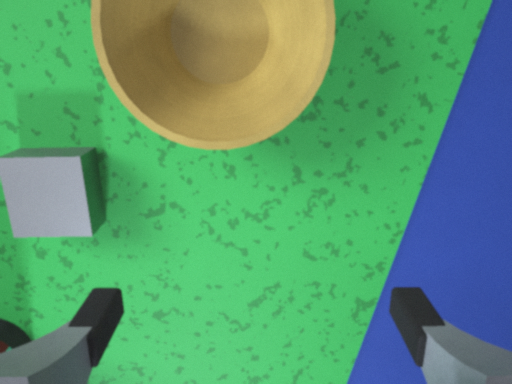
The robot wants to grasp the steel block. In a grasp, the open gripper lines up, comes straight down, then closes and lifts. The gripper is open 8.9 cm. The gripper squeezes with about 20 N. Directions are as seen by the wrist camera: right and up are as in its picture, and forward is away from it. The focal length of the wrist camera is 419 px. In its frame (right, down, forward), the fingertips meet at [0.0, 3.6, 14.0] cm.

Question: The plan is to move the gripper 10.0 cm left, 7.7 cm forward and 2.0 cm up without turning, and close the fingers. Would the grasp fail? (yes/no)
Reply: no

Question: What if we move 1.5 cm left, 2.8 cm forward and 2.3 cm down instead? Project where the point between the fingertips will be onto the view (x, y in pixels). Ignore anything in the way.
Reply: [220, 340]

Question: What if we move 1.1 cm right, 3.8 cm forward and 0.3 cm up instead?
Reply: [282, 269]

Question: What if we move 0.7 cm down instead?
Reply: [256, 322]
